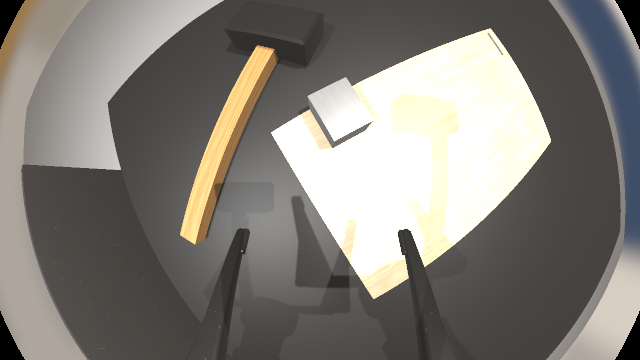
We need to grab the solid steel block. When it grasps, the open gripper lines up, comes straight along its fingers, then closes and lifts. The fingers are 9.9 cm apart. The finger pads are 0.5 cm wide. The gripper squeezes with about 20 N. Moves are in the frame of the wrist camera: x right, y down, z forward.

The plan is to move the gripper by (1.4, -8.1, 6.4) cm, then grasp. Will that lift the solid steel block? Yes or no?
No

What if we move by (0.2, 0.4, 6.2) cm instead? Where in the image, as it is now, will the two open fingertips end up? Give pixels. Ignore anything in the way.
(272, 219) and (377, 220)

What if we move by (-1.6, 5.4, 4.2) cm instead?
(251, 275) and (360, 279)
